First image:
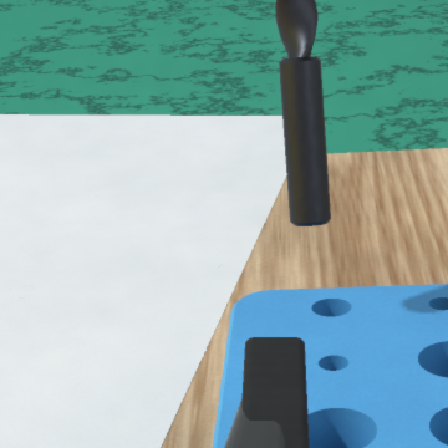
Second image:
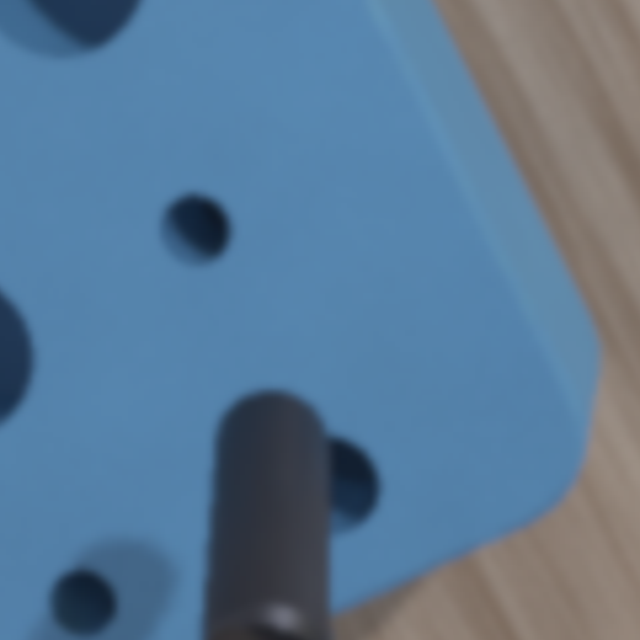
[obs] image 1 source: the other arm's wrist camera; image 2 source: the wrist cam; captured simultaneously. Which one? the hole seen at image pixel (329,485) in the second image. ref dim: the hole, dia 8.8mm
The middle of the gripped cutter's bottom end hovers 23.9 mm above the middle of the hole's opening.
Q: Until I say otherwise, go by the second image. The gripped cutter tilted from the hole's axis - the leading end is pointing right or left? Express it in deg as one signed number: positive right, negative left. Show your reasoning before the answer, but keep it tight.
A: Leading end at (271, 435)
20 mm back along its center line: (267, 564)
If it were straight, that would be at (222, 503)
The difference has a component of 43.0 px right
At about 14.76 px/mm, that's 43.0 / 14.76 = 2.9 mm
Its back end leans asin(2.9 / 20) = 8° that way, so its leading end points left
Answer: -8

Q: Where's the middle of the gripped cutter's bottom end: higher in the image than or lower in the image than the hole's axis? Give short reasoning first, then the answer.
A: Leading end at (271, 435), hole at (329, 485)
Gap along the axis ≈ 23.9 mm
Pushed straight in, it lands at (317, 371)
Its miss has a component of 113.4 px up in the image
Scale that way ≈ 11.6 px/mm
Offset = 113.4 / 11.6 = 9.8 mm
Answer: Higher

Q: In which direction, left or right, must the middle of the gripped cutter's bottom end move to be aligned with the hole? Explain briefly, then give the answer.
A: Leading end at (271, 435), hole at (329, 485)
Gap along the axis ≈ 23.9 mm
Pushed straight in, it lands at (317, 371)
Its miss has a component of 11.8 px left
Scale that way ≈ 11.78 px/mm
Offset = 11.8 / 11.78 = 1.0 mm
Answer: Right

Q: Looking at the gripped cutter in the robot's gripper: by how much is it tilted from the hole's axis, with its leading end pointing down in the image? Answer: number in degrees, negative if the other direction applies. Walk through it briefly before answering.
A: Leading end at (271, 435)
20 mm back along its center line: (267, 564)
If it were straight, that would be at (222, 503)
The difference has a component of 62.8 px down in the image
At about 14.45 px/mm, that's 62.8 / 14.45 = 4.3 mm
Its back end leans asin(4.3 / 20) = 12° that way, so its leading end points up in the image
Answer: -12
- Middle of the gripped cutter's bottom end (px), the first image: (310, 224)
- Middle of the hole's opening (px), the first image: (331, 307)
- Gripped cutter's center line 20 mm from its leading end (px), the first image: (304, 126)
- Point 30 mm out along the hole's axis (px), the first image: (326, 179)
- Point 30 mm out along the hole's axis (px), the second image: (272, 585)
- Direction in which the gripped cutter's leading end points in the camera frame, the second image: [-0.01, -0.42, 0.91]
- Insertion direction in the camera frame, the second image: [0.14, -0.21, 0.97]
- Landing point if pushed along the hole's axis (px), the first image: (315, 327)
